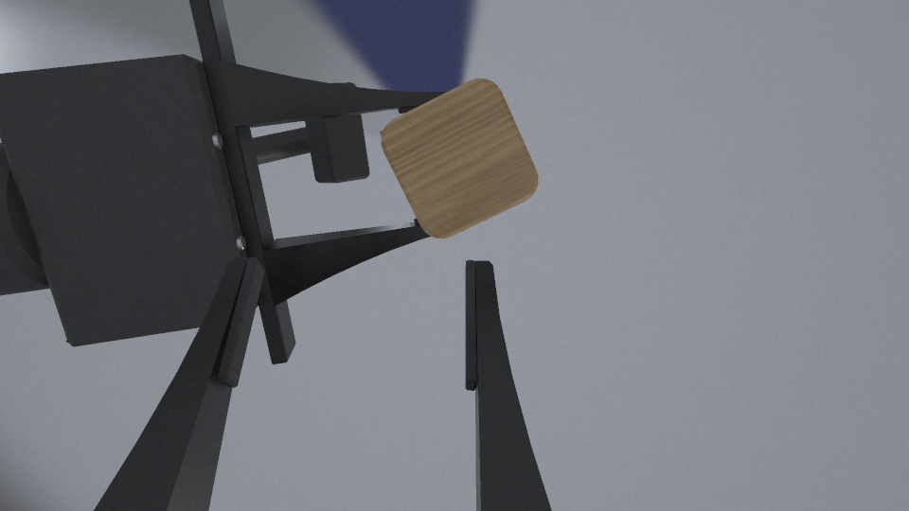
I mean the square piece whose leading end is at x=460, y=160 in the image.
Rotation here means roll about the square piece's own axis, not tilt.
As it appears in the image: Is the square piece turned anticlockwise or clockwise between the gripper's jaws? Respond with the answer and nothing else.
anticlockwise
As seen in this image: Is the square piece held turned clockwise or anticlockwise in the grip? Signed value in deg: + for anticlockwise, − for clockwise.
19
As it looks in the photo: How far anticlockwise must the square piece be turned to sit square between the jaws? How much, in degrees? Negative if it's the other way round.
-19
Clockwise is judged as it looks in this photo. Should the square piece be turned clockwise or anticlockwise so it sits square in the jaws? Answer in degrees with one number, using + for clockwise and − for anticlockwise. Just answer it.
19
